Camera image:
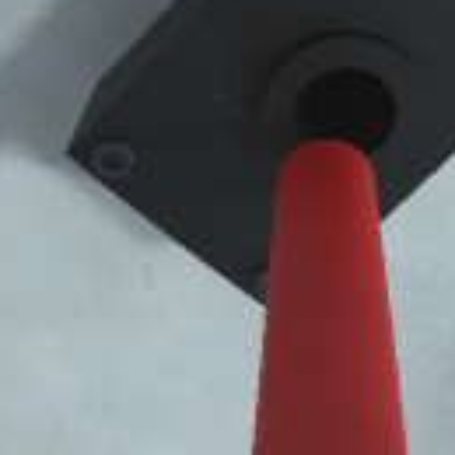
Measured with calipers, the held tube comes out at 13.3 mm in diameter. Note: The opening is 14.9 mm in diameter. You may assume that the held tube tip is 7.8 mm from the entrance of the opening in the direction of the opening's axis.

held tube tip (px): [325, 182]
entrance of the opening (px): [345, 115]
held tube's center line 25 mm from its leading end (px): [327, 279]
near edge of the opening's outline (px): [337, 68]
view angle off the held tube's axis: 27 degrees
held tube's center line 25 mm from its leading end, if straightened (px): [339, 282]
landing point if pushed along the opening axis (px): [322, 158]
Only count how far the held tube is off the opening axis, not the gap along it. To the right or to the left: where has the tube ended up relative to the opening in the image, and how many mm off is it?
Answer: To the left, 4.4 mm
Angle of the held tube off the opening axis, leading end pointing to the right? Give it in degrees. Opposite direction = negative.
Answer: 3
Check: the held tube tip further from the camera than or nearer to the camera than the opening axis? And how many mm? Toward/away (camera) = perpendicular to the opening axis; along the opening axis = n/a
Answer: further, 6.1 mm
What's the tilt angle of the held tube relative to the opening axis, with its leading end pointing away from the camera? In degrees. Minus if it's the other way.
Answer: 1
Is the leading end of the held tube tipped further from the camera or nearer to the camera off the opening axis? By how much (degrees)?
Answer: further, 1 degree
